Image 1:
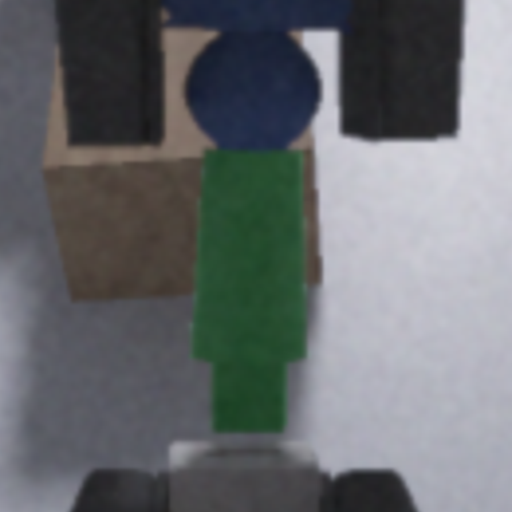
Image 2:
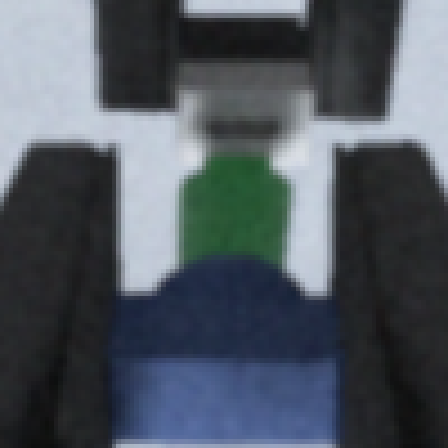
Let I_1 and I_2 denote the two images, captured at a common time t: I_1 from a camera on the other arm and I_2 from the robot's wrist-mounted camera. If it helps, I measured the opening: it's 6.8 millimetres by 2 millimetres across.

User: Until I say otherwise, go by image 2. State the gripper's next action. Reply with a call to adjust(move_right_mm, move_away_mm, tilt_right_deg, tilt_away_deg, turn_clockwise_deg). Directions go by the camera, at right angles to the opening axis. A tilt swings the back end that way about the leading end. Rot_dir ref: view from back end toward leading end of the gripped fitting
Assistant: adjust(0.6, -3.0, 1, 2, 0)

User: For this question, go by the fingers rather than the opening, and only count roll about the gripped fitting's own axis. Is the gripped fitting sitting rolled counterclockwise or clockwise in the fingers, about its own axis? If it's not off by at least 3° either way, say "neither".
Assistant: neither
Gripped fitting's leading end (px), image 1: [247, 430]
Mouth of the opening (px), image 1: [243, 452]
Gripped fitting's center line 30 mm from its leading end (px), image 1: [253, 89]
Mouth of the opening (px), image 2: [243, 128]
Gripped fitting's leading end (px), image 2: [237, 163]
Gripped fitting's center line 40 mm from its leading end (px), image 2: [224, 368]
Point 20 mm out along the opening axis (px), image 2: [244, 221]
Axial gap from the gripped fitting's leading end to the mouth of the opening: 1.2 mm
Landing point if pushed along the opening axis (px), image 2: [237, 158]
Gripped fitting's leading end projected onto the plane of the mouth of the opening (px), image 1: [248, 443]

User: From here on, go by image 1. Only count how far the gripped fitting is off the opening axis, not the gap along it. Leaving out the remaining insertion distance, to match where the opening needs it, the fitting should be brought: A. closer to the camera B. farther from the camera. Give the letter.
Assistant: A

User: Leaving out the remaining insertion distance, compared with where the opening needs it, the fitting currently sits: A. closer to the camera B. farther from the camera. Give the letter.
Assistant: B
